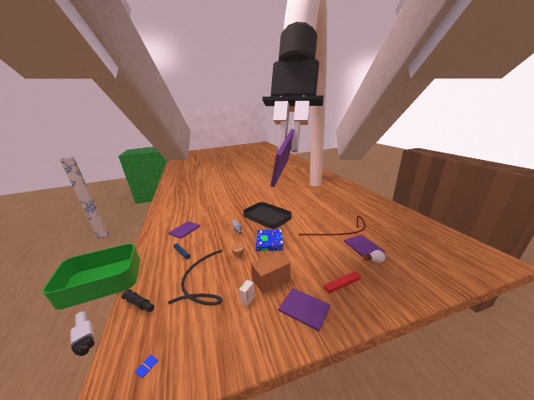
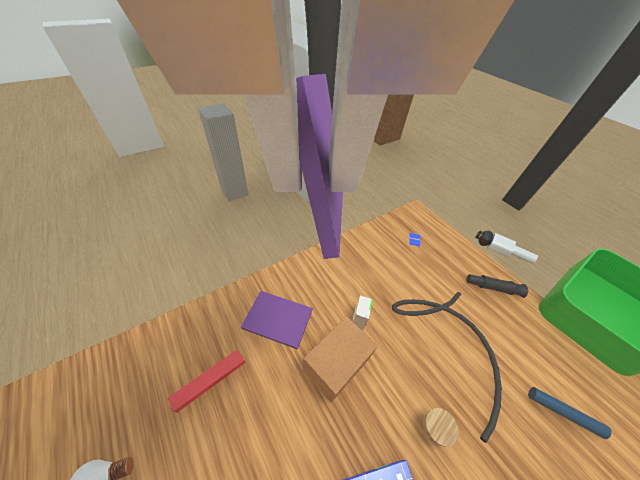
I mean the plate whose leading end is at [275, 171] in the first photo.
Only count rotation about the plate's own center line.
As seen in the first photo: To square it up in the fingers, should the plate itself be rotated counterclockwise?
Yes
